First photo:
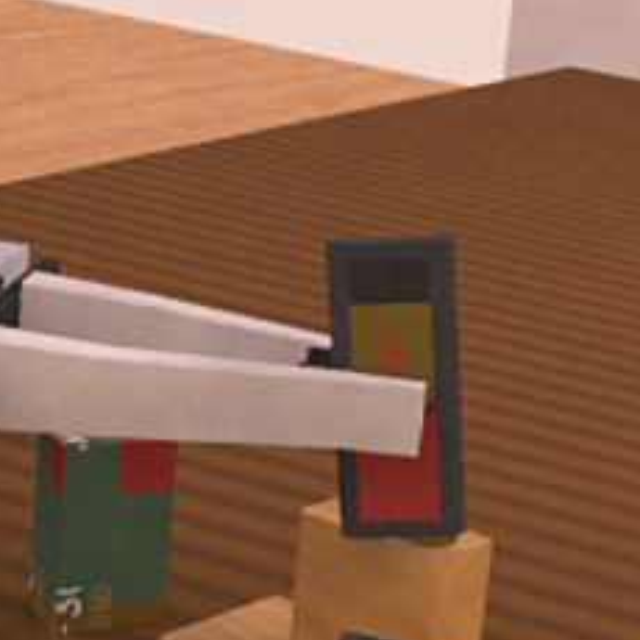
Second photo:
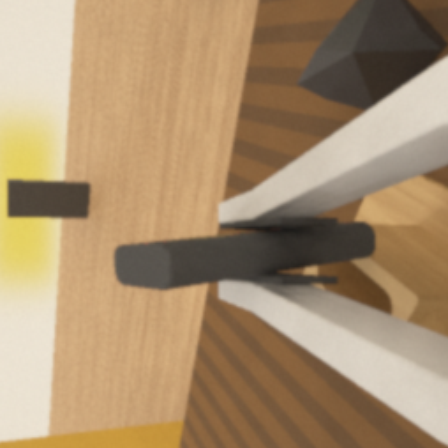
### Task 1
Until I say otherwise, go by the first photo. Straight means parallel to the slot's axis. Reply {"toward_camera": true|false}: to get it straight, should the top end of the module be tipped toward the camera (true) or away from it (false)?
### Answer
{"toward_camera": true}

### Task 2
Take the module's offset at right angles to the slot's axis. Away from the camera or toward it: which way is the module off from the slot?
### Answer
toward

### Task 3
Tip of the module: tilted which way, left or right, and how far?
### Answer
9° to the right

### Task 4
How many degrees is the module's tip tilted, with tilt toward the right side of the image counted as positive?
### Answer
9°

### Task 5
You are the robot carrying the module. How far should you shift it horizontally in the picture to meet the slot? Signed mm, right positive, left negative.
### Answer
-2 mm
